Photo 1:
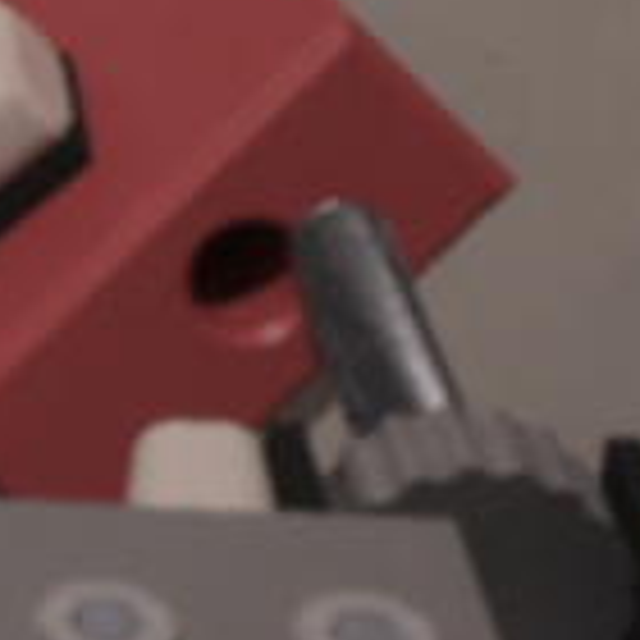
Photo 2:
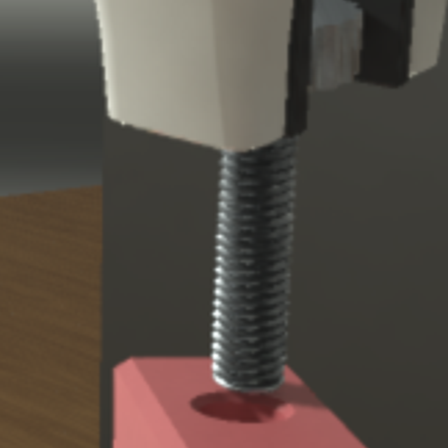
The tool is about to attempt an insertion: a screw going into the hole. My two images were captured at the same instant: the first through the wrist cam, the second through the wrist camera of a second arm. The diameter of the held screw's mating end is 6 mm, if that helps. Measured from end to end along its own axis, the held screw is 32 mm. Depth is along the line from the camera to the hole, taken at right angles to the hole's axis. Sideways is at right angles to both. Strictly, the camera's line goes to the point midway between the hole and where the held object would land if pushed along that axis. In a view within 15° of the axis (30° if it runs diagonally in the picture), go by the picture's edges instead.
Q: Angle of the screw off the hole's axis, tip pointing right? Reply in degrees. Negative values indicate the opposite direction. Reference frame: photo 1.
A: 10.5

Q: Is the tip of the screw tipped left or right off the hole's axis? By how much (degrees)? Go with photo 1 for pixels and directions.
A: right, 10.5°
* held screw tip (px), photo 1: (340, 244)
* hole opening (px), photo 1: (250, 281)
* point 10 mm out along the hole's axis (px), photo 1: (308, 361)
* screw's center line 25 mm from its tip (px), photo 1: (441, 512)
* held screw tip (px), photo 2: (248, 378)
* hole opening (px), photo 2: (241, 406)
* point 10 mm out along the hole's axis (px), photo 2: (244, 283)
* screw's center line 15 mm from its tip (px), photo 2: (255, 210)
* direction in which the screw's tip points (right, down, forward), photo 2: [0.03, 0.96, 0.27]
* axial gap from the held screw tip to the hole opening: 0.7 mm
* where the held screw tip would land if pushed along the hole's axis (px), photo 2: (248, 387)
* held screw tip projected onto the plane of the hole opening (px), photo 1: (335, 239)

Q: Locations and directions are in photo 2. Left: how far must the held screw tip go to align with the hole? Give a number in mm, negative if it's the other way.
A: 0.5
